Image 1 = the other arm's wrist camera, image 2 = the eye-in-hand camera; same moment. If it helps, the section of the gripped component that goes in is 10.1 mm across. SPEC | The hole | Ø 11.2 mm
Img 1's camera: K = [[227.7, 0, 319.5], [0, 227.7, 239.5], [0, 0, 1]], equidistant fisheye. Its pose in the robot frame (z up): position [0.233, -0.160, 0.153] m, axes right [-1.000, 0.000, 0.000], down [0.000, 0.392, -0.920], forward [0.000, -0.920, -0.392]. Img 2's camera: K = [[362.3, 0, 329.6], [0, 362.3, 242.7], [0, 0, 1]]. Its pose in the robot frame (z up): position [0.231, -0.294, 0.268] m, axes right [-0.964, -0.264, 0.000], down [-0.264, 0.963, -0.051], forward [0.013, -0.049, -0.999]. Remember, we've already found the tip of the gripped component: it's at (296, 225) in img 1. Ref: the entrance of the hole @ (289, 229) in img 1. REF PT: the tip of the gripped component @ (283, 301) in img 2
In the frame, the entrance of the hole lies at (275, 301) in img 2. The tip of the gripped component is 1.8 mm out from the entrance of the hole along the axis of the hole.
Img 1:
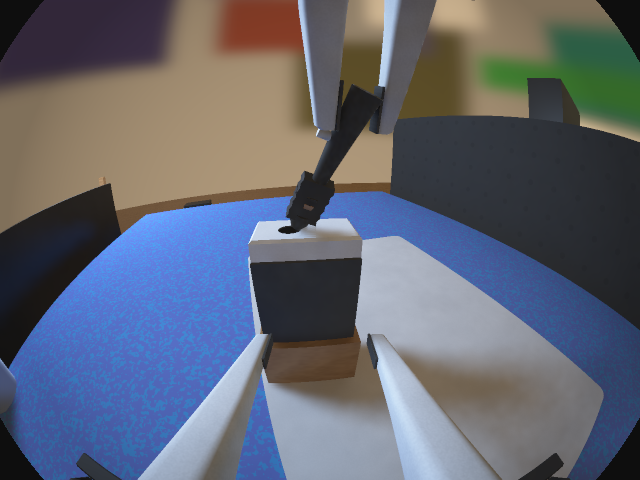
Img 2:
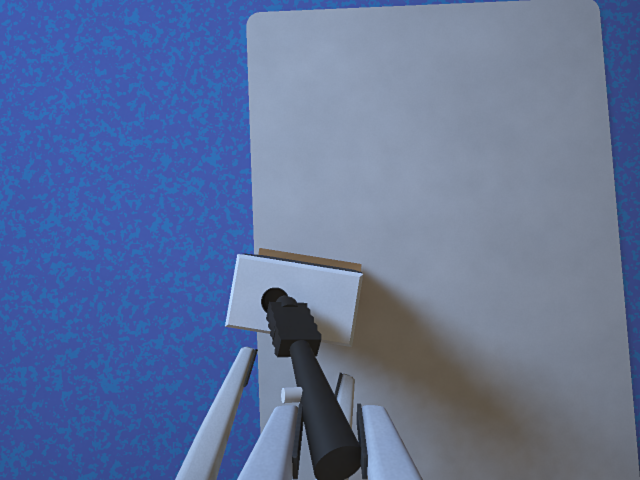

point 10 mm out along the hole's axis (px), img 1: (288, 211)
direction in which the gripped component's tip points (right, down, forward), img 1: [-0.40, 0.64, 0.65]
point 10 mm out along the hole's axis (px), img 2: (271, 304)
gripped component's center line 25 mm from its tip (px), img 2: (296, 339)
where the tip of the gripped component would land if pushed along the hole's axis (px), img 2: (284, 301)
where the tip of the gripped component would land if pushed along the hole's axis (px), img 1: (296, 228)
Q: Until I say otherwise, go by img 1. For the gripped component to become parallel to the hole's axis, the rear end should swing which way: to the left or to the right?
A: left
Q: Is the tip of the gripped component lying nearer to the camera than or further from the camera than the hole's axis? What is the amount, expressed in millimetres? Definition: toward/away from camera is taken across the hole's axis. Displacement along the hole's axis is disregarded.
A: further, 0.6 mm
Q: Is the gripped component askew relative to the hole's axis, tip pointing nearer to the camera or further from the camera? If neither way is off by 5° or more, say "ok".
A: further
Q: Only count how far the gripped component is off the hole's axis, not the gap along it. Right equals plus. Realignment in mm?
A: -3.9 mm
